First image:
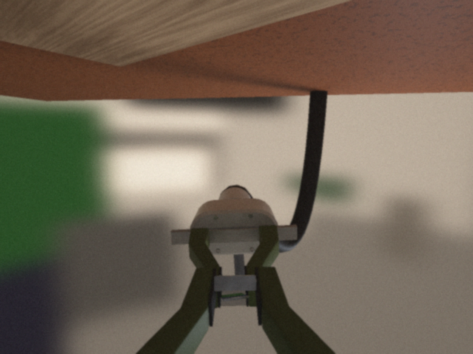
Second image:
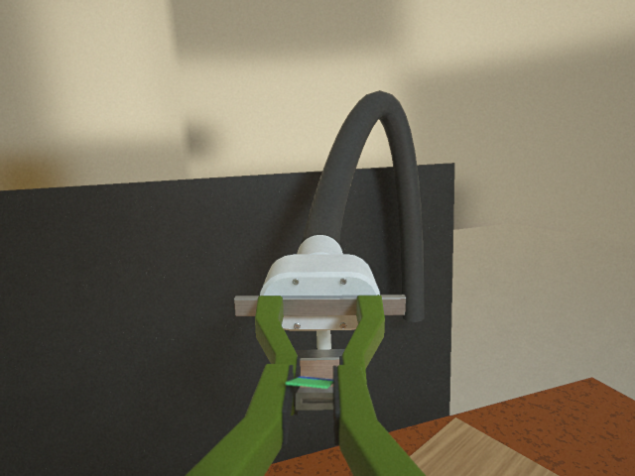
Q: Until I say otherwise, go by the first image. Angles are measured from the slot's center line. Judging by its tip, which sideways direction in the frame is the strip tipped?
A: Right

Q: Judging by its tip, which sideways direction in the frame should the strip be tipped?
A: Left

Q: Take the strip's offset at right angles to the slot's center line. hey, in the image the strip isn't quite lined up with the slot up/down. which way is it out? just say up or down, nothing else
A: down

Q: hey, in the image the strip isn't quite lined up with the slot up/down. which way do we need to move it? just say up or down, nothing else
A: up

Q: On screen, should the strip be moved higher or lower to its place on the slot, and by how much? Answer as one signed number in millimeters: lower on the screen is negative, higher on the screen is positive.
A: +9.1 mm
